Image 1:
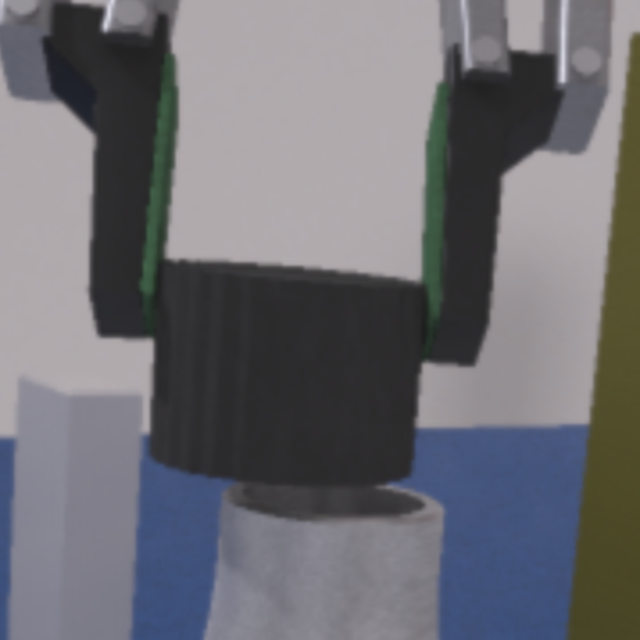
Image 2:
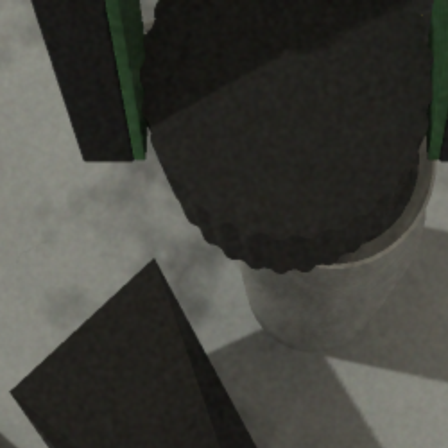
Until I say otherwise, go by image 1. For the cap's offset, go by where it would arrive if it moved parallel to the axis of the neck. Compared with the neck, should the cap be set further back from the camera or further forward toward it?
Further forward
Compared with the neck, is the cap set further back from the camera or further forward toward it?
Further back
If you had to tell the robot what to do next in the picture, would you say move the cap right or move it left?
I'd say move it right.
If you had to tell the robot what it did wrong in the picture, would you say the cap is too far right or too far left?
I'd say it's too far left.
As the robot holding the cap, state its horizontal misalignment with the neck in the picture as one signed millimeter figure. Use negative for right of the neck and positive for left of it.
+8 mm
